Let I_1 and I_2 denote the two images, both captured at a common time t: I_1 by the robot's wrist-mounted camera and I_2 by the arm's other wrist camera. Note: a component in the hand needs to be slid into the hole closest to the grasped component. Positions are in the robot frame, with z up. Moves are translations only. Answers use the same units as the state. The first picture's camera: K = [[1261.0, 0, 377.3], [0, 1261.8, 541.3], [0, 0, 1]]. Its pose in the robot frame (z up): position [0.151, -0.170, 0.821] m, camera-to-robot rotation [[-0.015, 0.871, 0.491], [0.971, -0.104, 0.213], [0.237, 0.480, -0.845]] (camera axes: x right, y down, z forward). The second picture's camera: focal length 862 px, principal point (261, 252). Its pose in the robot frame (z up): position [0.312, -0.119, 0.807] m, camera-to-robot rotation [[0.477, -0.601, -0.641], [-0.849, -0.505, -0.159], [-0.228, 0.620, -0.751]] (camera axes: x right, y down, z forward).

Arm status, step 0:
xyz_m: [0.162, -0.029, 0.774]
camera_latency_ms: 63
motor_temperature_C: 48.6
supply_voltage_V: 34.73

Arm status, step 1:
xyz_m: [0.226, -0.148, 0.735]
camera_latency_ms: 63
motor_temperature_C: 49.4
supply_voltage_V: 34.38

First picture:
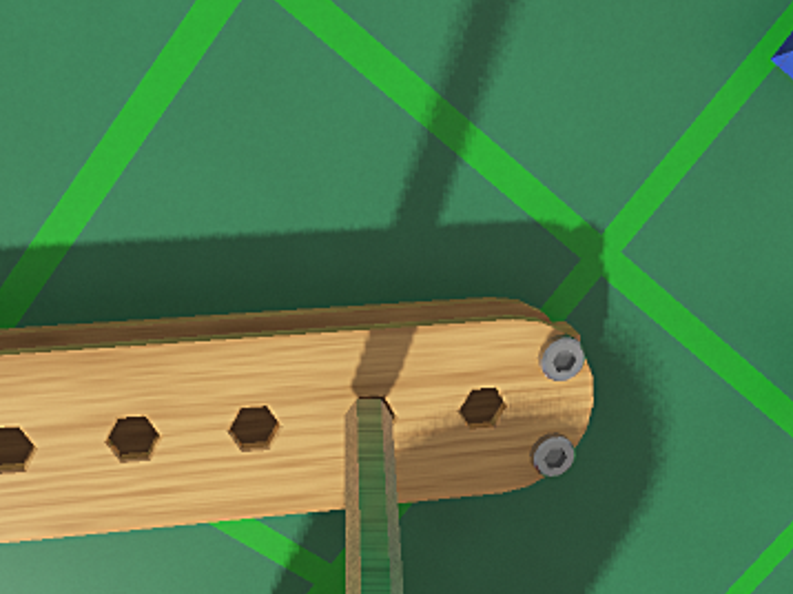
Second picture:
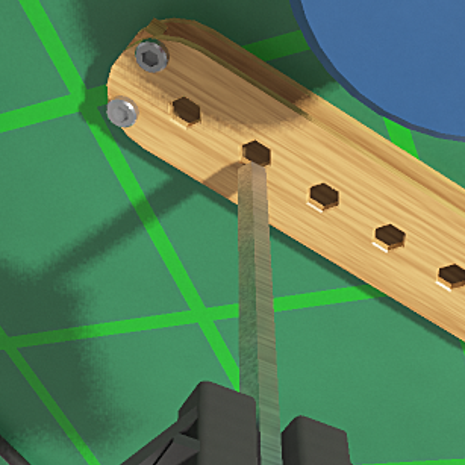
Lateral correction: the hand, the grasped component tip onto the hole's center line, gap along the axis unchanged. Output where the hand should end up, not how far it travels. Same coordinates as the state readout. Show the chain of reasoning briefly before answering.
Now at [0.226, -0.148, 0.735]
Move by [0.002, 0.001, 0.000]
x: 0.226 + 0.002 = 0.228
y: -0.148 + 0.001 = -0.147
z: 0.735 + 0.000 = 0.735
Answer: [0.228, -0.147, 0.735]

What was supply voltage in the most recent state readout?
34.38 V

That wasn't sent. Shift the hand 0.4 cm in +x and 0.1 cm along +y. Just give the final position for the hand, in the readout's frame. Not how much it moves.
[0.230, -0.147, 0.735]
